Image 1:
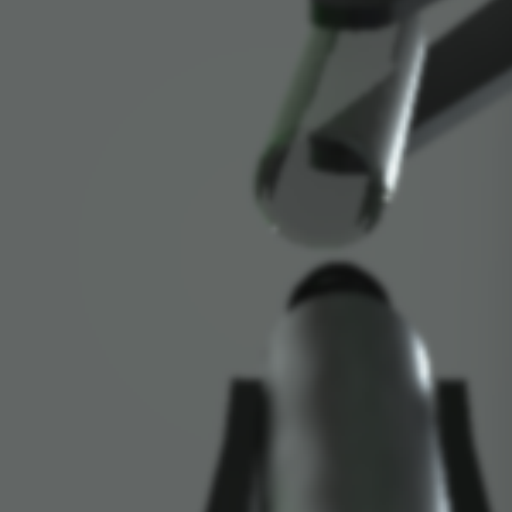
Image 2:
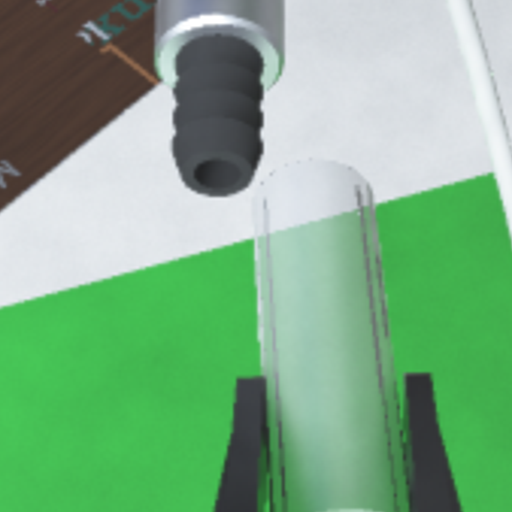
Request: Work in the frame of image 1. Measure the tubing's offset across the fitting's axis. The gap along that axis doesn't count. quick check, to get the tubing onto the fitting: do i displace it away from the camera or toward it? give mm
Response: away from the camera, 10.4 mm
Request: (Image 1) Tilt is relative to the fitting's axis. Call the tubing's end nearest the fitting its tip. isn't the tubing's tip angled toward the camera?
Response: no
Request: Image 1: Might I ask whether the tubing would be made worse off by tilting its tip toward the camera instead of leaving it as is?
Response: No
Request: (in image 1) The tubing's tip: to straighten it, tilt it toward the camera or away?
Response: Toward, by 2.4°.
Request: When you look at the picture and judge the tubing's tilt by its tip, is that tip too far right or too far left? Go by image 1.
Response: The tip is too far left.
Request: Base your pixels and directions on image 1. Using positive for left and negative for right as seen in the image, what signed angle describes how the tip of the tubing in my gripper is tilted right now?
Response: 8.0°
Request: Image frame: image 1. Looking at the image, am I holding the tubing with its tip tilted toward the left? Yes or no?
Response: Yes
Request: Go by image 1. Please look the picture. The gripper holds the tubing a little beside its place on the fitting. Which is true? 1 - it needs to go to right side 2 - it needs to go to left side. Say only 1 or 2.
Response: 1
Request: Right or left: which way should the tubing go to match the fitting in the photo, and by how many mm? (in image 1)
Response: Right, 1.0 mm
